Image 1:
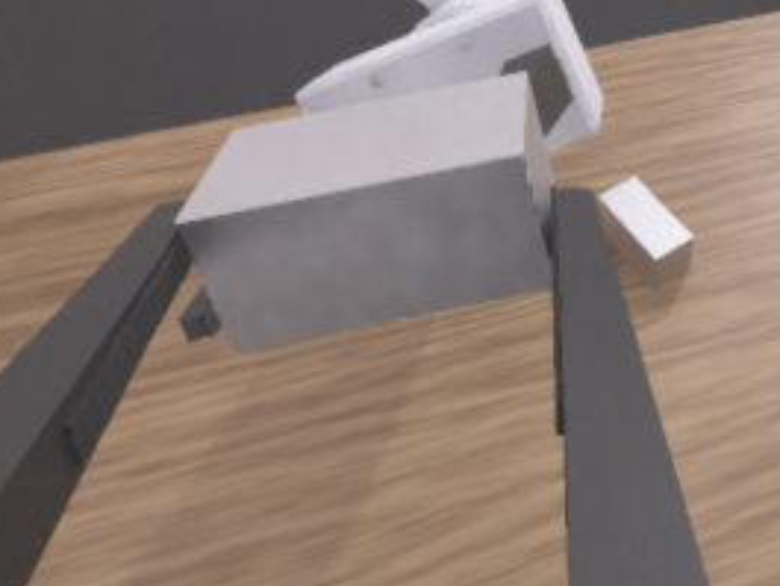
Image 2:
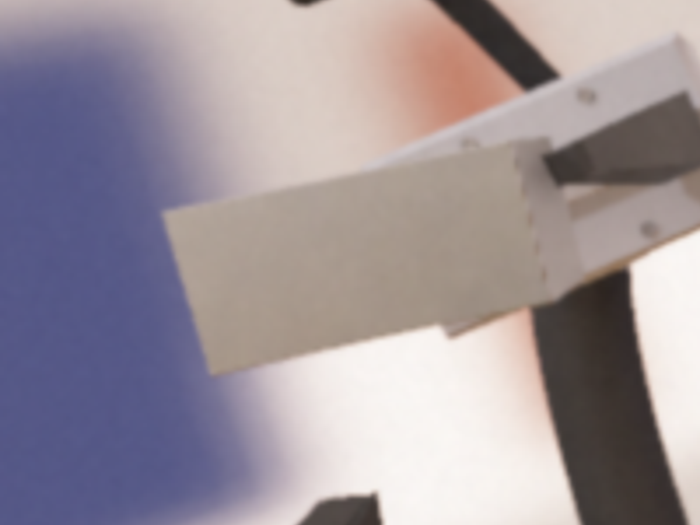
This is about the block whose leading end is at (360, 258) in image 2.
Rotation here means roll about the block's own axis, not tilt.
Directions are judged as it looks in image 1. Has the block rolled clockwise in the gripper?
No
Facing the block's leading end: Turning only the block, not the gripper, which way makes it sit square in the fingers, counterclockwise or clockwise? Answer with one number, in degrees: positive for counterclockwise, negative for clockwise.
+12
